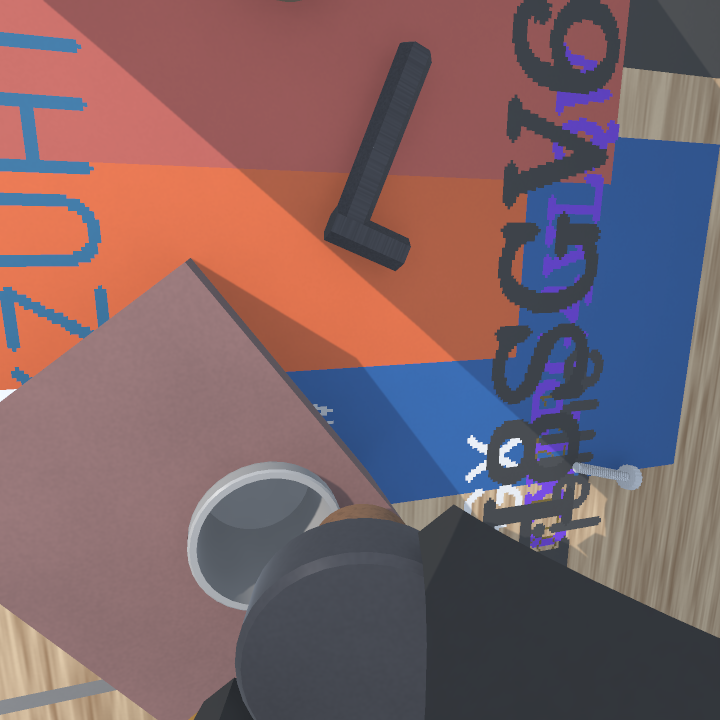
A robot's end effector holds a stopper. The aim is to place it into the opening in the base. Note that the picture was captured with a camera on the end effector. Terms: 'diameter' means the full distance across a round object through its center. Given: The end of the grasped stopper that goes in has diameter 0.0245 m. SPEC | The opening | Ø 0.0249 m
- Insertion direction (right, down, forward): [-0.28, -0.21, 0.94]
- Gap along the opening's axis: 3 mm
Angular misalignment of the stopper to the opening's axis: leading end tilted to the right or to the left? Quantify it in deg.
15° right
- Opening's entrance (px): (269, 543)
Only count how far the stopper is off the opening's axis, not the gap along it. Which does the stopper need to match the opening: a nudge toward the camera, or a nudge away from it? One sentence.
It needs a nudge toward the camera.
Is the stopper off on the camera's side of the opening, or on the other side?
the other side
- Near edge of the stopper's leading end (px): (348, 505)
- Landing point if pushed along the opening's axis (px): (358, 543)
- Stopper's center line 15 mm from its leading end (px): (363, 607)
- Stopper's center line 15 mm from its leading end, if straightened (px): (389, 605)
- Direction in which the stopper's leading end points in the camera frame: [0.00, -0.21, 0.98]
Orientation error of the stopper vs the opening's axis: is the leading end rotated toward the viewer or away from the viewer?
Away
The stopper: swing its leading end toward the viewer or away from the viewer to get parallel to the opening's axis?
Toward
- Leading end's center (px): (362, 551)
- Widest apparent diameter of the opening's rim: 144 px
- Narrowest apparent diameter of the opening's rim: 121 px
